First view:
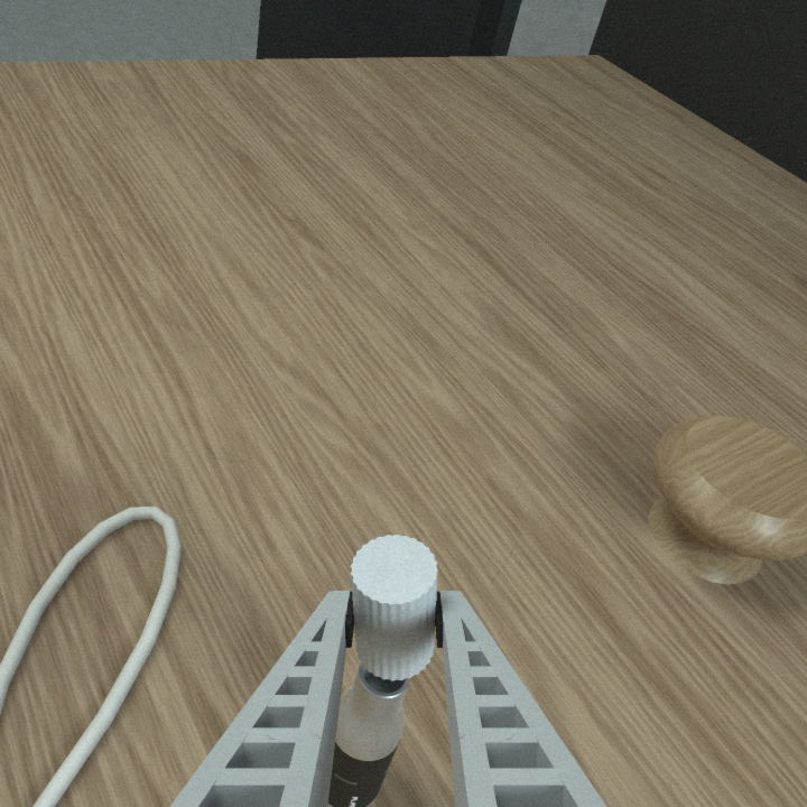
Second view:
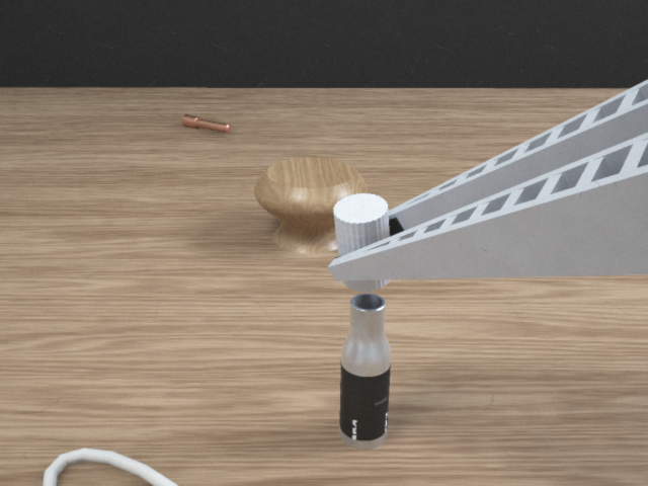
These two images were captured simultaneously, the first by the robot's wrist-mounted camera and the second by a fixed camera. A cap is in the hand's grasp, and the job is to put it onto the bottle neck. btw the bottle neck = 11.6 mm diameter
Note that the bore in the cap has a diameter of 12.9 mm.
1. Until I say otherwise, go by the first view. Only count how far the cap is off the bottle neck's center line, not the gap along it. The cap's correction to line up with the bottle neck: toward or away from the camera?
Toward

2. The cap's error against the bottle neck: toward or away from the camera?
Away

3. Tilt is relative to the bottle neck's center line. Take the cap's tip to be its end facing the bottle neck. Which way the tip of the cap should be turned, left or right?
It should be turned to the left.

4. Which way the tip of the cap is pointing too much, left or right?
It points too much to the right.

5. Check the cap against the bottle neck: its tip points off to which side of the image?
Right
